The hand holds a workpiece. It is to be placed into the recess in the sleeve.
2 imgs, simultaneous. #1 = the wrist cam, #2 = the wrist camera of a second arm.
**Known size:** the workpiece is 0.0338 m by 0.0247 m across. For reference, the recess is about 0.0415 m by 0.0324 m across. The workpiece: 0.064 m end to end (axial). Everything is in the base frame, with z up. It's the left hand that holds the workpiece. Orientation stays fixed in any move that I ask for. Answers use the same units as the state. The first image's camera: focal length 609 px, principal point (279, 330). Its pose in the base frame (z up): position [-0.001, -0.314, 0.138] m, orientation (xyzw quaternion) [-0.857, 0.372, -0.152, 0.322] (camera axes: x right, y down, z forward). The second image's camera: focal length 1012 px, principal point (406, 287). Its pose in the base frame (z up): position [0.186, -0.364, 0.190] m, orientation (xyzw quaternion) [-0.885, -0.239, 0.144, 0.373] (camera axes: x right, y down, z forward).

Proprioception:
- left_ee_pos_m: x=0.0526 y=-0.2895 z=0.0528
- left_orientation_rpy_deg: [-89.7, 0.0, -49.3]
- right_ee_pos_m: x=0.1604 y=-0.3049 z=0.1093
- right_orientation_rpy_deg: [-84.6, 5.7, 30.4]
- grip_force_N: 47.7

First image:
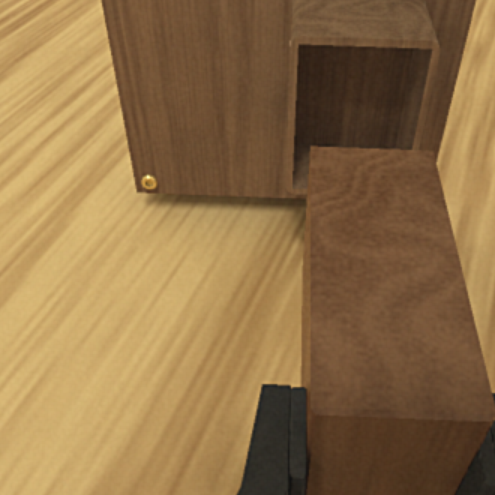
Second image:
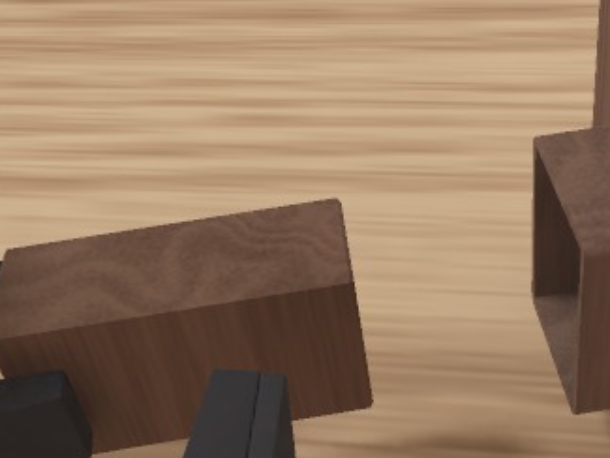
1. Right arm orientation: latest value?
[-84.6, 5.7, 30.4]
